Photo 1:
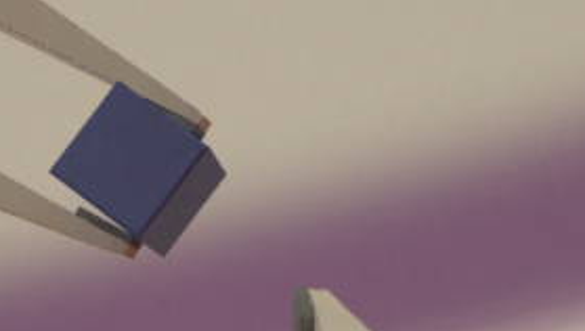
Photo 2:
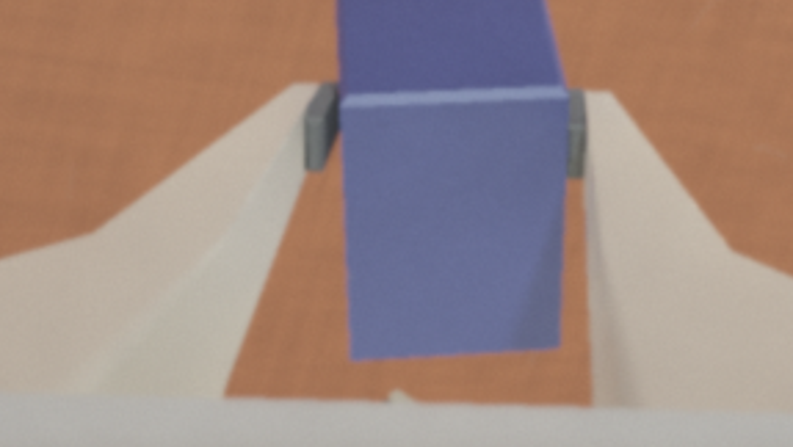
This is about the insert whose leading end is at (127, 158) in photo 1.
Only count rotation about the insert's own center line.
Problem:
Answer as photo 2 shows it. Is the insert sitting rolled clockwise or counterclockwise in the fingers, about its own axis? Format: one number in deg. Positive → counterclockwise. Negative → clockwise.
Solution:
7.5
